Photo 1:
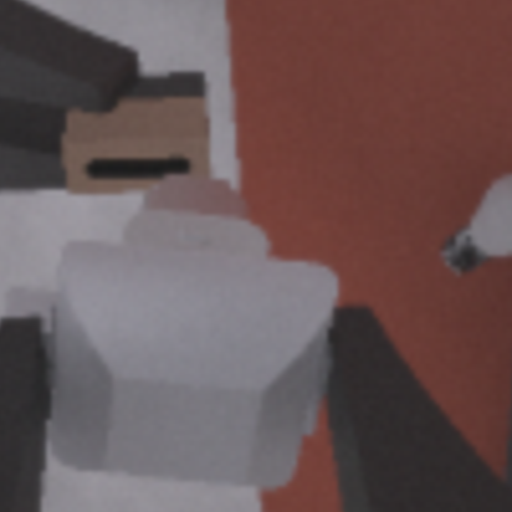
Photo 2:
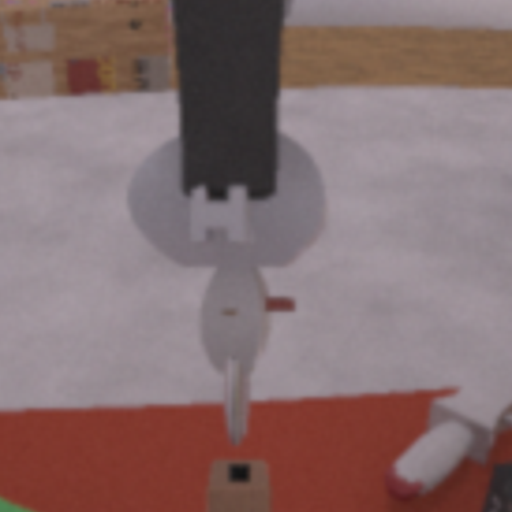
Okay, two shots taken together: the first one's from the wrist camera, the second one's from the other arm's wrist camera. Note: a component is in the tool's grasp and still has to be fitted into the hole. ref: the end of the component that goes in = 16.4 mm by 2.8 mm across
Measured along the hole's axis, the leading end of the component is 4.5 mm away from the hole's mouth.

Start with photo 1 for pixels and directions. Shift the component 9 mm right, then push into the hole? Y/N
No. That move goes the wrong way. Tilt the component's back end 4 degrees right, pivoting on its leading end. Twist it 7 degrees counterclockwise, as seen from its back end. Shift the component 9 mm left. Then slide it straight in.

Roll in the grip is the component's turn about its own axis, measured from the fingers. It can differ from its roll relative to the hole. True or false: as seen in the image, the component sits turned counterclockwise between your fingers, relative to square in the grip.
False

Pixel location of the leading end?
x=197, y=181

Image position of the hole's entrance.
x=138, y=168

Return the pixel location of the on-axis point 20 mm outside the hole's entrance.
x=136, y=242

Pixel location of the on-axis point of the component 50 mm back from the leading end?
x=183, y=403

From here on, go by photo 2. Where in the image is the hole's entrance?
x=239, y=472

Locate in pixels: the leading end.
x=238, y=438

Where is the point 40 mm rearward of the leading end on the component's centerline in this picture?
x=237, y=221

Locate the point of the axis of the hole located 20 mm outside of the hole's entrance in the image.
x=239, y=358

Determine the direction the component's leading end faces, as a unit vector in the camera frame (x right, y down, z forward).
[0.00, 1.00, 0.02]

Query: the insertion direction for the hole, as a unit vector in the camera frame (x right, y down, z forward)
[0.00, 1.00, -0.04]

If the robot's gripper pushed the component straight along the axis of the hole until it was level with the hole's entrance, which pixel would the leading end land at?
x=238, y=462

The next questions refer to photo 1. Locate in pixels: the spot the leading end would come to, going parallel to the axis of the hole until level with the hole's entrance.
x=196, y=165

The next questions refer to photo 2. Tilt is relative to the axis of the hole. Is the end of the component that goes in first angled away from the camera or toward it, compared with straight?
away

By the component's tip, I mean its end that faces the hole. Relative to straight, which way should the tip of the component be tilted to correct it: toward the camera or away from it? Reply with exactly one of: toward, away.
toward

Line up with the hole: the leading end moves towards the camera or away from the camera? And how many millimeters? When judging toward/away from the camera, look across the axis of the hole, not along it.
towards, 9 mm

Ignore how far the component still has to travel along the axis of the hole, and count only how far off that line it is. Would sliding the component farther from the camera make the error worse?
Yes

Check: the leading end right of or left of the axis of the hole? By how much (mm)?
0 mm

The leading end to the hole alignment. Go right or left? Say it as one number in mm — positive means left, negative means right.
0
